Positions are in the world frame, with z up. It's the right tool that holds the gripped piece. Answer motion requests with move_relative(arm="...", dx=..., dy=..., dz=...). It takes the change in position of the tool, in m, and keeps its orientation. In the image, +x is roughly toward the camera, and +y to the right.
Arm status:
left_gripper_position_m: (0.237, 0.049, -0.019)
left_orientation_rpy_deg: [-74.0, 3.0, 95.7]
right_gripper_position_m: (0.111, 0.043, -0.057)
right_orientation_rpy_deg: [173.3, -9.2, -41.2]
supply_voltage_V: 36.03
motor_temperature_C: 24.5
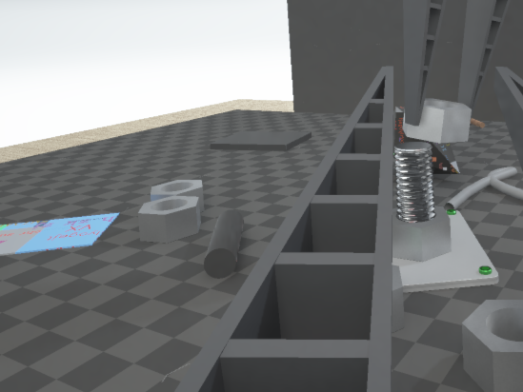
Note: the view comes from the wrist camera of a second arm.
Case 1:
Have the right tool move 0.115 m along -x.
move_relative(arm="right", dx=-0.115, dy=0.000, dz=0.000)

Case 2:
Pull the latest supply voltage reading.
36.03 V
